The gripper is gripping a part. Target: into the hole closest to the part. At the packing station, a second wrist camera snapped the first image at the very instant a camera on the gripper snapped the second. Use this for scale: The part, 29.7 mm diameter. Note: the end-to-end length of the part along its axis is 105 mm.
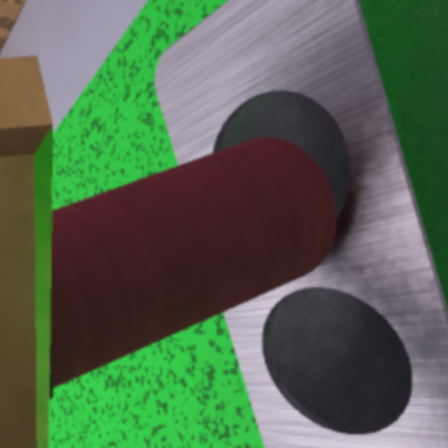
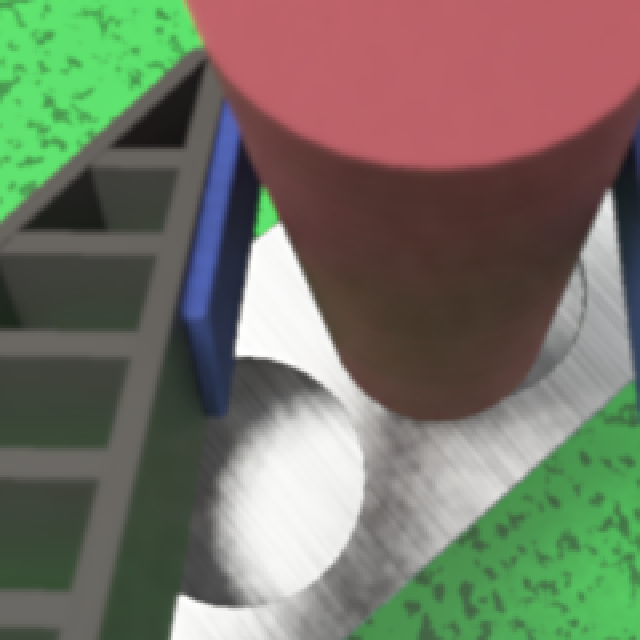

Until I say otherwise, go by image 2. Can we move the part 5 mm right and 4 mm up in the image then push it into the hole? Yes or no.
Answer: No. Tilt the part's tail end 5° right, pivoting on its tip. Then make that move, and push it straight in.
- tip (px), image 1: [268, 211]
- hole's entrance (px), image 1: [272, 174]
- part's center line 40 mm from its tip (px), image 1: [105, 276]
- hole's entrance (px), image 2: [473, 284]
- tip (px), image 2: [437, 310]
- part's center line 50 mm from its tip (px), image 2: [437, 202]
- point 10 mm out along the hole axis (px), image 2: [482, 269]
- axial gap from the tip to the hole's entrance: 4 mm
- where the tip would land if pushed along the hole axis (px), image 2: [434, 315]
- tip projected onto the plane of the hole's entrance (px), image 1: [281, 206]

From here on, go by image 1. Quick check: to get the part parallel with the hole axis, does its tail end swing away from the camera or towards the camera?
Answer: towards
